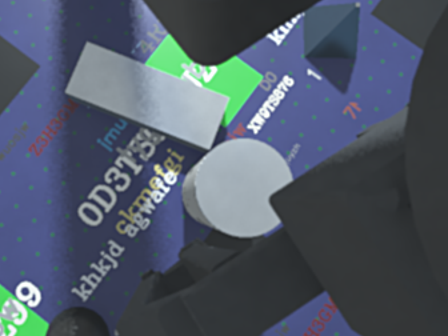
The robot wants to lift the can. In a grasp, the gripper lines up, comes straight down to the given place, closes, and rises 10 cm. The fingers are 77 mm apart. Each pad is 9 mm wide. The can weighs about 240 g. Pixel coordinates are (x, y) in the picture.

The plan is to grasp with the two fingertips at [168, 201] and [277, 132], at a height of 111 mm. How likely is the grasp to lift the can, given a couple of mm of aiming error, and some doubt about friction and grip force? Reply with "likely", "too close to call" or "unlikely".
too close to call
